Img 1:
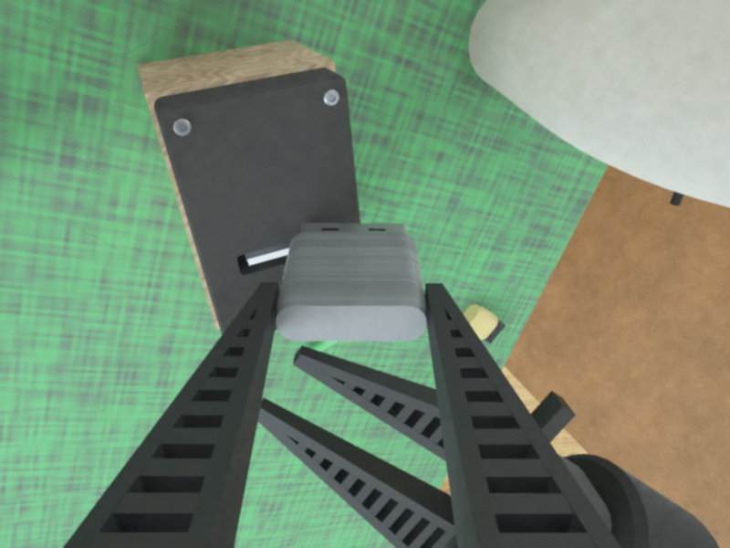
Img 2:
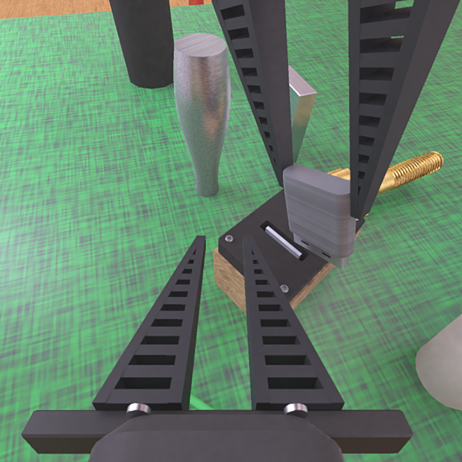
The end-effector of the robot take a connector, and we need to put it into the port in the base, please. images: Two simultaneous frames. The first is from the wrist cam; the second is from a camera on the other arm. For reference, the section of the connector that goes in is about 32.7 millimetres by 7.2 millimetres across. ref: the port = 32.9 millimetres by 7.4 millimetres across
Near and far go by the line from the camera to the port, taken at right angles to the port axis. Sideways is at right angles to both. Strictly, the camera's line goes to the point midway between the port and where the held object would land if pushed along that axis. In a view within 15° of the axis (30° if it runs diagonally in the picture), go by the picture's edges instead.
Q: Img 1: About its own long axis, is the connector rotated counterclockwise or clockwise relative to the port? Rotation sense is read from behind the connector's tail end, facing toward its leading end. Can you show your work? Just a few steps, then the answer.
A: Across its leading end, its midline runs from (302,232) to (405,233)
Matched to the port, that would run from (302,236) to (405,228)
So it's rolled about 5° clockwise
Final answer: clockwise
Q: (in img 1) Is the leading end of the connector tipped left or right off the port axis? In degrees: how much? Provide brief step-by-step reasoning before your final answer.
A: Leading end at (353,232)
30 mm back along its center line: (352,286)
If it were straight, that would be at (393,278)
The difference has a component of 38.6 px left
At about 3.68 px/mm, that's 38.6 / 3.68 = 10.5 mm
Its tail end leans asin(10.5 / 30) = 20° that way, so its leading end points right
Final answer: right, 20°
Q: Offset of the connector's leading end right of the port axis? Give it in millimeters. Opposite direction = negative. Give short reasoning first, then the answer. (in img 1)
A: Leading end at (353,232), port at (289,252)
Gap along the axis ≈ 7.3 mm
Pushed straight in, it lands at (345,223)
Its miss has a component of 62.8 px right
Scale that way ≈ 3.08 px/mm
Offset = 62.8 / 3.08 = 20.4 mm
Final answer: 20.4
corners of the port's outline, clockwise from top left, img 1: (236,256), (335,229), (338,248), (241,276)
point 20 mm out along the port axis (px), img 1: (307,282)
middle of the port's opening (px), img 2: (283,239)
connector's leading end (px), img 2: (319,250)
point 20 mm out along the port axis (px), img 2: (290,219)
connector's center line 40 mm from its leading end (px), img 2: (316,189)
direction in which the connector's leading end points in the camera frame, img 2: [0.23, 0.75, 0.62]
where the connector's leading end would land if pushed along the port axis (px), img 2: (316,257)
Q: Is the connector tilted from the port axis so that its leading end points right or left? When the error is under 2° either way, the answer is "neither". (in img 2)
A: right
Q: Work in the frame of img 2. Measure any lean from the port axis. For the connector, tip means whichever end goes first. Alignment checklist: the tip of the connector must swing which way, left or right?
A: left
